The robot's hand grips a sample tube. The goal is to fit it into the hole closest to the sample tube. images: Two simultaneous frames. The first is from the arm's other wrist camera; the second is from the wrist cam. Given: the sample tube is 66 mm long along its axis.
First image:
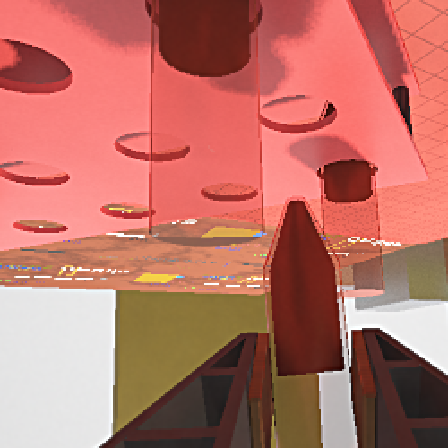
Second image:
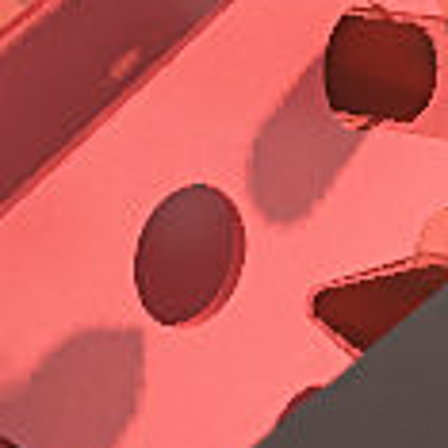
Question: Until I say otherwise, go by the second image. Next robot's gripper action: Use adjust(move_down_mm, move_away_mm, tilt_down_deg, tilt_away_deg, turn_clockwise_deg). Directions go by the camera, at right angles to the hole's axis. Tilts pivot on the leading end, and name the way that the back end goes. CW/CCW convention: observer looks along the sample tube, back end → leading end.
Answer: adjust(-1.5, 0.0, 2, 1, 0)
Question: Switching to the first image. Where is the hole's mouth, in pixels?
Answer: (297, 115)
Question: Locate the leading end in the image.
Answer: (295, 199)
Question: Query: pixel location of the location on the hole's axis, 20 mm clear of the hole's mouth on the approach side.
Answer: (301, 200)
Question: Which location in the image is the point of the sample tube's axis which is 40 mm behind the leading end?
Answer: (312, 387)
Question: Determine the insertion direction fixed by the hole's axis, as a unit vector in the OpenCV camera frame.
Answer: [-0.05, -0.98, 0.20]
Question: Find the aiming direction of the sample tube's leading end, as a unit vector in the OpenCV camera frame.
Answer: [-0.09, -0.98, 0.20]
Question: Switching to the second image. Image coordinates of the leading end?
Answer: (316, 303)
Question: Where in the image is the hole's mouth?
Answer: (193, 257)
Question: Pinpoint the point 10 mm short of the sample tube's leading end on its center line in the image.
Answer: (385, 318)
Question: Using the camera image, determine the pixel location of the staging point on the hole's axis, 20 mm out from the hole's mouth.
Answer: (319, 290)
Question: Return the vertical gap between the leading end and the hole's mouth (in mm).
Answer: 20.0 mm
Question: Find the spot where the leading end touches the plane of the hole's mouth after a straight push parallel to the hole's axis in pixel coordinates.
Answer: (189, 269)
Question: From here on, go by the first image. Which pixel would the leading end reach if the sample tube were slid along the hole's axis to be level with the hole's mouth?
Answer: (291, 114)
